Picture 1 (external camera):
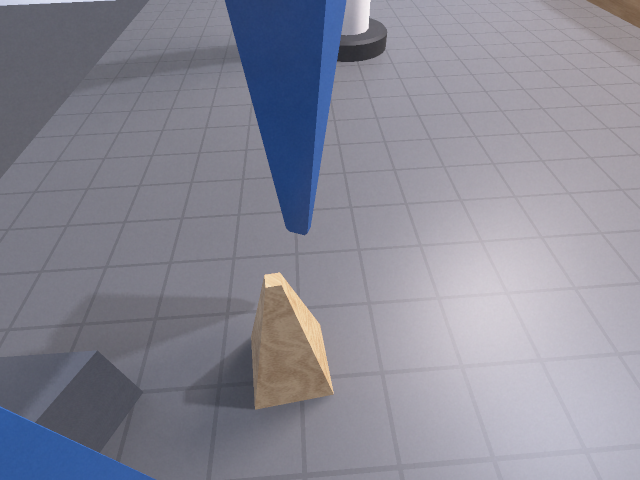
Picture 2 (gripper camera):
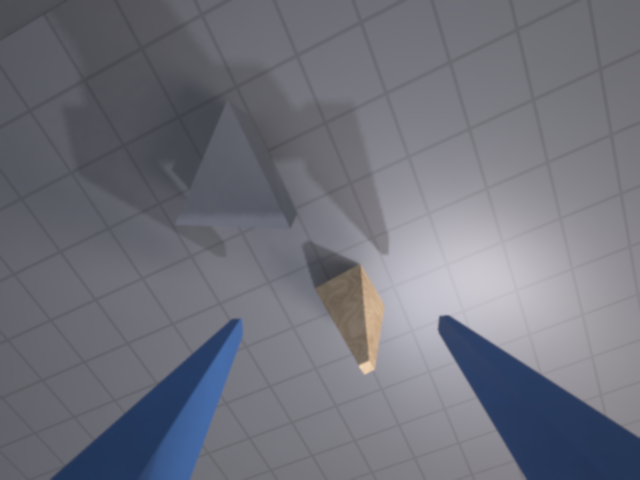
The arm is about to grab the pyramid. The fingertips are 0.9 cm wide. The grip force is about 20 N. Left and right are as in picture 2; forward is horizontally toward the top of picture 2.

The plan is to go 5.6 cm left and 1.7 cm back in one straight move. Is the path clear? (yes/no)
no
